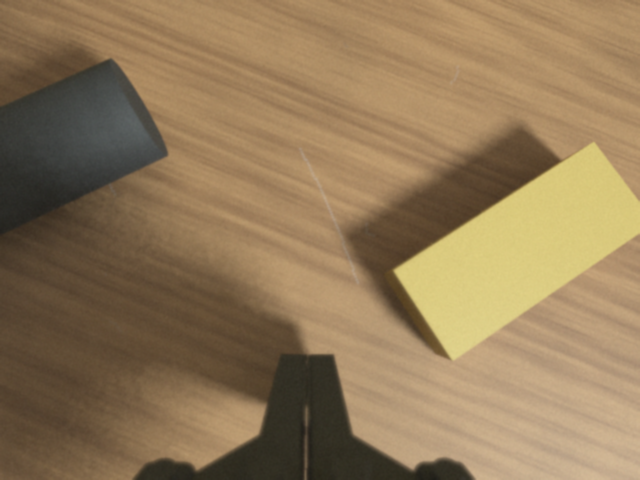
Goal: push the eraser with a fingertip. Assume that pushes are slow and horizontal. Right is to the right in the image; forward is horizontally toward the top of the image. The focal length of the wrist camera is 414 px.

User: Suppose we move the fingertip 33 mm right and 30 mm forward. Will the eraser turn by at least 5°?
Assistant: Yes

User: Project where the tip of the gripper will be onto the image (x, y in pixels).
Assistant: (438, 260)

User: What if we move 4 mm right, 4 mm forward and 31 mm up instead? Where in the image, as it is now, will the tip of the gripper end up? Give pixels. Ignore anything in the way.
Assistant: (331, 399)
